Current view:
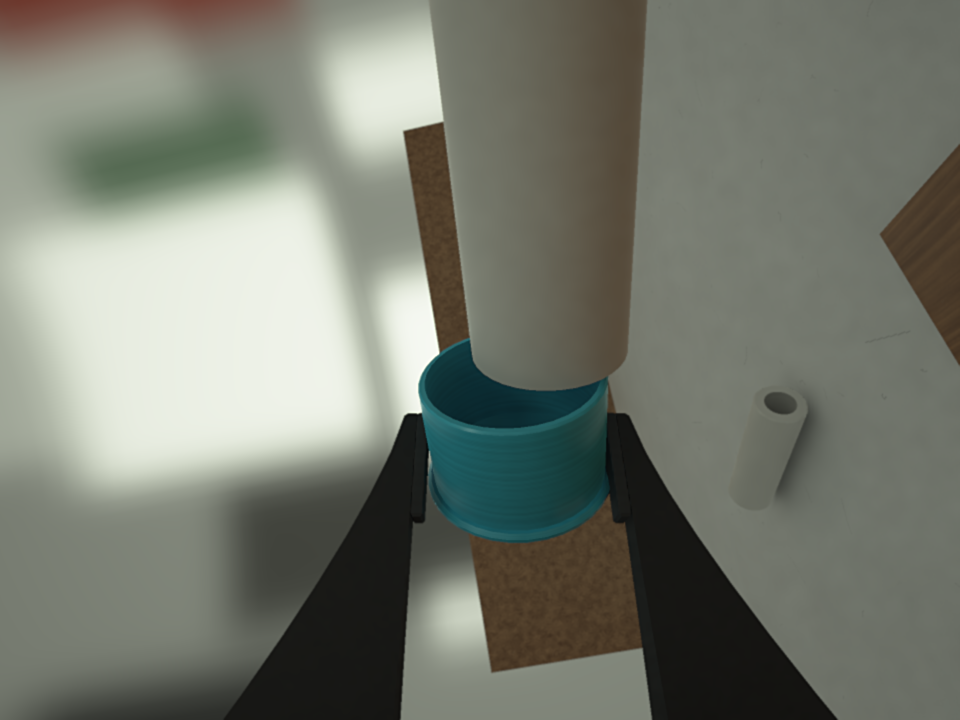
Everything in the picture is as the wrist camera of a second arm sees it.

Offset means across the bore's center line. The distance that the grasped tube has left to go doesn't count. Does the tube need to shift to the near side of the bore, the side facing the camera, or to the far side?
near

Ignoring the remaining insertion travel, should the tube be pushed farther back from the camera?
No.

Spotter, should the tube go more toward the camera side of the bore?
Yes

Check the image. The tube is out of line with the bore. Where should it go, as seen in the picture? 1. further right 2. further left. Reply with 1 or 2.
2
